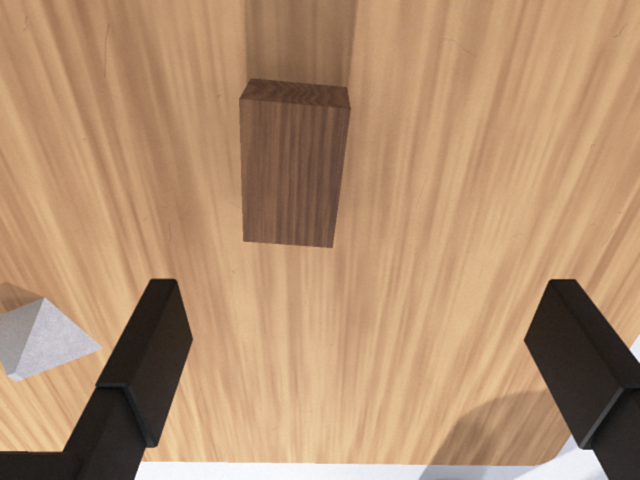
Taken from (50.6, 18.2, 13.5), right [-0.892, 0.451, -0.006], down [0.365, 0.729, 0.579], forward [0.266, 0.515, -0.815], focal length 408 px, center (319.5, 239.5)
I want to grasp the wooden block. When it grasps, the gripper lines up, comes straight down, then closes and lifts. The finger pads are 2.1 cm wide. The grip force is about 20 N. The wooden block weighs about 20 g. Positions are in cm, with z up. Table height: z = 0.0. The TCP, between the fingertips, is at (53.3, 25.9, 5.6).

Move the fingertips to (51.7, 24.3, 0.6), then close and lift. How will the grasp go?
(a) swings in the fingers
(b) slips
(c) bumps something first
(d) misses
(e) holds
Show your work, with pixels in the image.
Open fingertips: (236, 161) and (515, 161)
Their height above the table: 0.6 cm
Way in: clear.
The fingers overlap it by 1.6 cm from their tips.
Width at the pads: 3.0 cm
Once gripped, the pads press on it head-on.
Weight: about 20 g
Center of mass: (293, 166), 0.0 cm horizontally from the middle of where it's gripped
The pads can hold that.
Answer: e

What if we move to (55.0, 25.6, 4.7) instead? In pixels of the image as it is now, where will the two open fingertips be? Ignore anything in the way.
(144, 301) and (462, 302)

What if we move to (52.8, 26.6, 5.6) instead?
(216, 320) and (558, 321)

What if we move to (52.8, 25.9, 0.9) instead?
(232, 213) and (494, 213)

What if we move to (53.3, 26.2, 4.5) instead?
(202, 292) and (521, 292)

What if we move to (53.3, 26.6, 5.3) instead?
(204, 321) and (535, 321)

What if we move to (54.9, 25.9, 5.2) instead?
(145, 319) and (472, 319)

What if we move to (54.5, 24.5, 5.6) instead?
(120, 291) and (481, 291)
